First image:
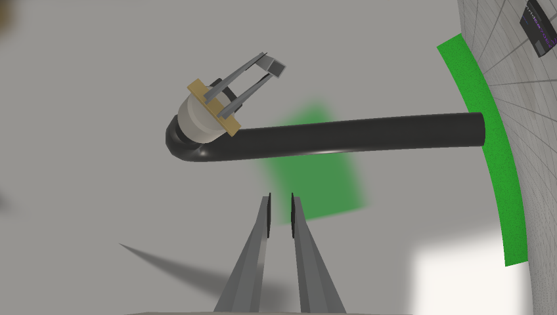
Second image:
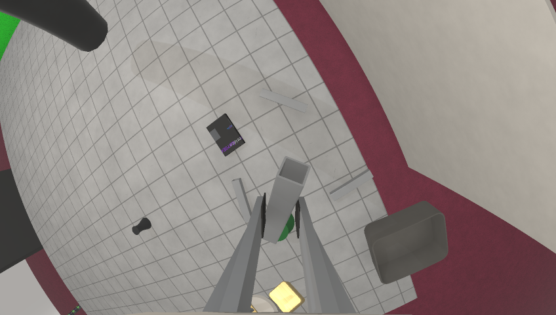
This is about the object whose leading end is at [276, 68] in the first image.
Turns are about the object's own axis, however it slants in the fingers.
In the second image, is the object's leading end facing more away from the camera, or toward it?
Away
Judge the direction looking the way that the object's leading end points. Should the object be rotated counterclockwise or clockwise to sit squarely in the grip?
Counterclockwise
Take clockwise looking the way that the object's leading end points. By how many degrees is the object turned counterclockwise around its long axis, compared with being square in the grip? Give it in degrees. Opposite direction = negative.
-19
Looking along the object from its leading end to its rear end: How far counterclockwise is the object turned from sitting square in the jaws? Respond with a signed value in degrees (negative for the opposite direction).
19
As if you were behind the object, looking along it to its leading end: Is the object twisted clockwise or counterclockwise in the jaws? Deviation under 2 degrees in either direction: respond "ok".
Clockwise
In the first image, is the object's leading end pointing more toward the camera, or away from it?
Toward
